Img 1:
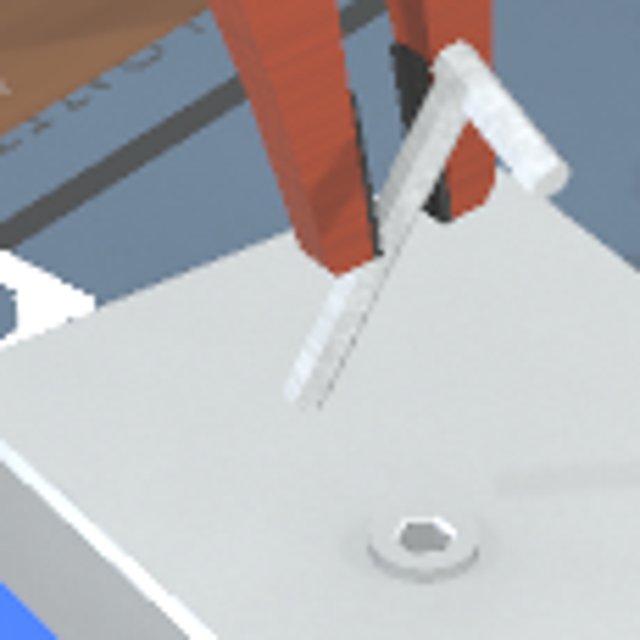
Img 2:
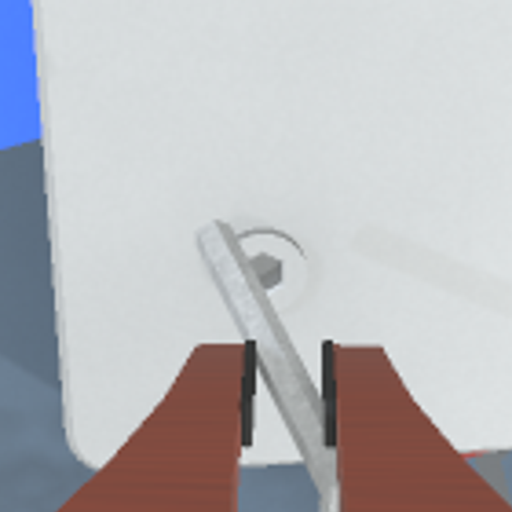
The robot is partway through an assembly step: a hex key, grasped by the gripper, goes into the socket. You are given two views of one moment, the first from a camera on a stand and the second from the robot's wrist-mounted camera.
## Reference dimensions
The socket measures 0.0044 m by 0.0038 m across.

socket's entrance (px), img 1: (424, 534)
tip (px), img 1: (303, 396)
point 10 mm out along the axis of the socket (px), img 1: (427, 435)
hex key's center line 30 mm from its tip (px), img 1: (439, 124)
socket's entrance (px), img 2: (262, 274)
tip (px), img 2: (212, 233)
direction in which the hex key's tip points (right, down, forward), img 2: [-0.34, -0.66, 0.67]
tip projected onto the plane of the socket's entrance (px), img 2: (204, 191)
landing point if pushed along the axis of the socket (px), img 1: (301, 500)
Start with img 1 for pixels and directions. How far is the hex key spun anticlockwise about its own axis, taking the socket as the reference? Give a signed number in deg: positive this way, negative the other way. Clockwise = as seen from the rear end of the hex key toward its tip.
-1
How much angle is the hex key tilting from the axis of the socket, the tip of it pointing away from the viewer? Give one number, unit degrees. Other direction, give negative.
4
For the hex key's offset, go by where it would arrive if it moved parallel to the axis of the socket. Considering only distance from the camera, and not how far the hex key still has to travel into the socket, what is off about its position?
It is too far from the camera
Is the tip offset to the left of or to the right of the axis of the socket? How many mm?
left, 10.0 mm
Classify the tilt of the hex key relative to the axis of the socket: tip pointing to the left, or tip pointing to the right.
left
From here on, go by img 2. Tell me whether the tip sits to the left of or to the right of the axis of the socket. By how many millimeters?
left, 4.0 mm
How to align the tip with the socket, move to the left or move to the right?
right
